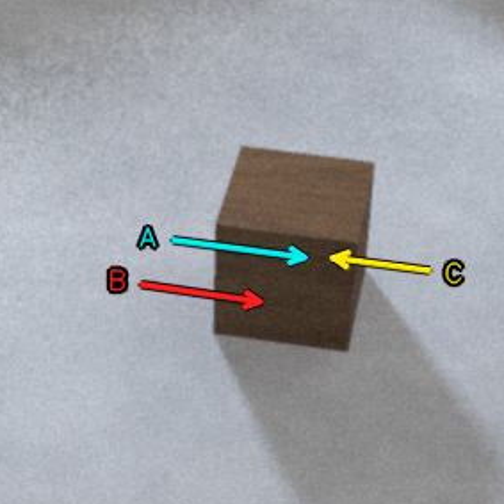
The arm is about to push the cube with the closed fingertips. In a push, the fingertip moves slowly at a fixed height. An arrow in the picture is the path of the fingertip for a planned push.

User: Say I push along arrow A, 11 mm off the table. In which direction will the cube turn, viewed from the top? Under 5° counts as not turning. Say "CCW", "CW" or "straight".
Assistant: CW

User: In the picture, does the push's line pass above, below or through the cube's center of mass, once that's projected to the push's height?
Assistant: Above it

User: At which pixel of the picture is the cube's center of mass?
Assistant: [294, 247]

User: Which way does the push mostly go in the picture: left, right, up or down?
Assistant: right

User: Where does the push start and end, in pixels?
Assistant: From [173, 240] to [304, 257]
